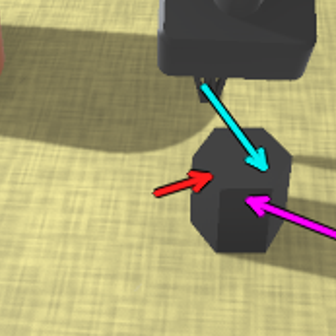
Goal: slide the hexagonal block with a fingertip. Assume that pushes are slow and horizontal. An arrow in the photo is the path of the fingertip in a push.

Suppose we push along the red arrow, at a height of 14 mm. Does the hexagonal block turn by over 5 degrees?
Yes
